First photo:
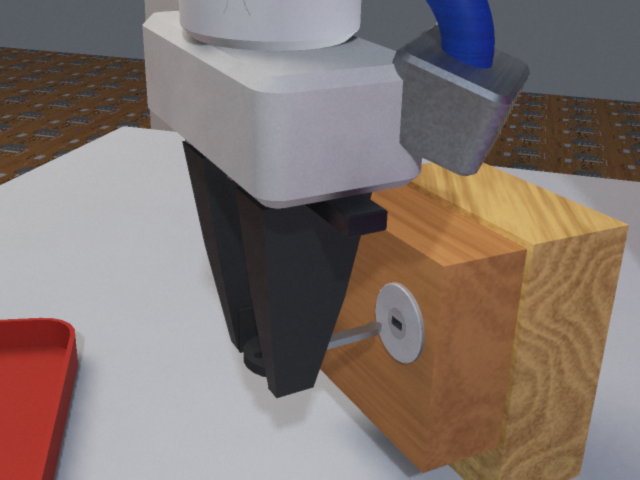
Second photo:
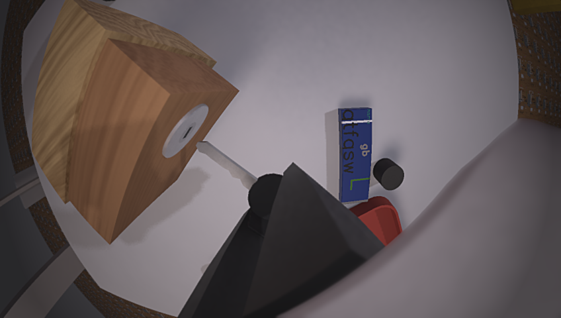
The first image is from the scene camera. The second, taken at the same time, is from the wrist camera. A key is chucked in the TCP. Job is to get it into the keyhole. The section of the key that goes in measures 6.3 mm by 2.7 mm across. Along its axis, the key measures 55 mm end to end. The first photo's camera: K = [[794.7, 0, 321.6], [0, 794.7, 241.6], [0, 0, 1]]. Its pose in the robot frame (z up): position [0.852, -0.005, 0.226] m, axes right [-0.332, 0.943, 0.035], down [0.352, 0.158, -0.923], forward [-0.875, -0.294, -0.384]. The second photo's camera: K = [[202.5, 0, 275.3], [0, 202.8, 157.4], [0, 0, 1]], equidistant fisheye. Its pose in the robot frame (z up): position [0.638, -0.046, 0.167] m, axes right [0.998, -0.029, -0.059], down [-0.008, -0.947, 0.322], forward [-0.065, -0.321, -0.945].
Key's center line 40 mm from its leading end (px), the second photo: (267, 193)
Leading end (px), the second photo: (197, 143)
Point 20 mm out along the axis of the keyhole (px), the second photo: (219, 159)

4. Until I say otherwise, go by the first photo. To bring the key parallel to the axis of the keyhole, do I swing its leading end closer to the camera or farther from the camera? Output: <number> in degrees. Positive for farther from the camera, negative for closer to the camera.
-2.4

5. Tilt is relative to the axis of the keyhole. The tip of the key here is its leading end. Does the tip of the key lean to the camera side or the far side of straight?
It leans to the far side, by 2.4°.
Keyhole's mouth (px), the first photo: (396, 323)
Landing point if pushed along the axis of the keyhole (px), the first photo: (396, 322)
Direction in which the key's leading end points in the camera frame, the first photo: [0.85, -0.17, 0.49]
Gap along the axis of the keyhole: 7.1 mm

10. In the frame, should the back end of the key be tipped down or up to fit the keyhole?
up
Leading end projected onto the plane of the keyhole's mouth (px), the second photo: (186, 133)
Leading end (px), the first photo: (380, 326)
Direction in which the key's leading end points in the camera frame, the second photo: [-0.79, -0.59, -0.15]
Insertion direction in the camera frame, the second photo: [-0.76, -0.63, -0.17]

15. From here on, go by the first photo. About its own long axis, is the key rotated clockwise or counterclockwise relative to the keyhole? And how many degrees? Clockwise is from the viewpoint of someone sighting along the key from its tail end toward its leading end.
Can't tell exactly from this view: somewhere between 6.0 deg clockwise and 21.0 deg counterclockwise. I'd look again from closer, or from another side.
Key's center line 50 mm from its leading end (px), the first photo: (260, 359)
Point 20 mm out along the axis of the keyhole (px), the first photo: (351, 334)
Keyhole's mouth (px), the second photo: (187, 132)
